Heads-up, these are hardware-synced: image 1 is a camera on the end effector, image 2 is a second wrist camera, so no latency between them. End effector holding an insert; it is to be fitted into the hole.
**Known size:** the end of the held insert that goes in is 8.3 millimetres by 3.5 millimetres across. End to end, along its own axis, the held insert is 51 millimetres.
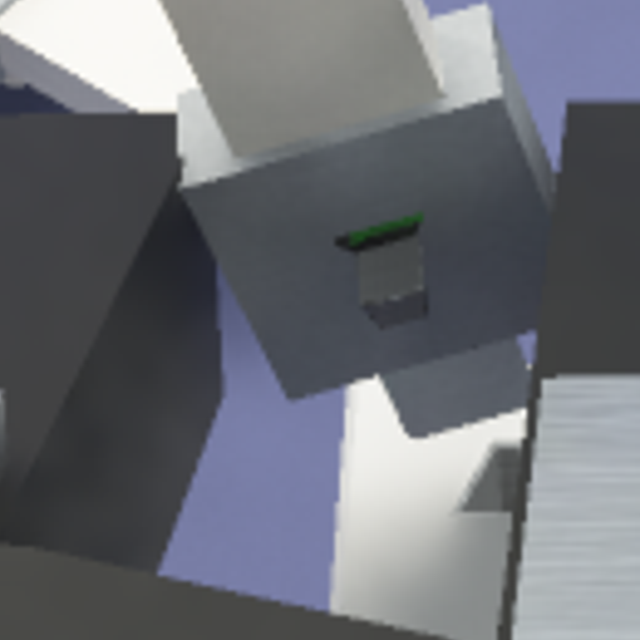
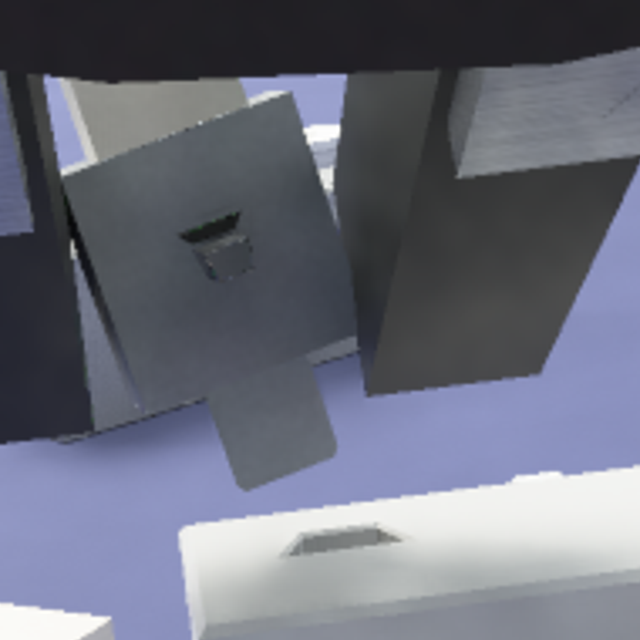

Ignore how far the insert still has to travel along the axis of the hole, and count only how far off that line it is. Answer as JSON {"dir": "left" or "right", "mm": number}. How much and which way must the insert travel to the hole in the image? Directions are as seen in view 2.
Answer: {"dir": "right", "mm": 3.8}
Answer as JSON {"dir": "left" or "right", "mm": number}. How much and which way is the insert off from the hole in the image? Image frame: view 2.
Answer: {"dir": "left", "mm": 3.8}
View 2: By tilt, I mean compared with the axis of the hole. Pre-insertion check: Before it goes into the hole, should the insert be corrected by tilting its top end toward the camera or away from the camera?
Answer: Its top end should be tilted 3° toward the camera.
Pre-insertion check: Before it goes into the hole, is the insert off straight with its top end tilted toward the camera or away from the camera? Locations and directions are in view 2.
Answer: Its top end is tilted 3° away from the camera.
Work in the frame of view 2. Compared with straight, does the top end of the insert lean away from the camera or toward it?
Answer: away
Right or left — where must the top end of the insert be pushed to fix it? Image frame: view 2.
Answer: It must be pushed to the right.
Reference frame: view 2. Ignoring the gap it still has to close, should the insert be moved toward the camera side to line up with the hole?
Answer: Yes
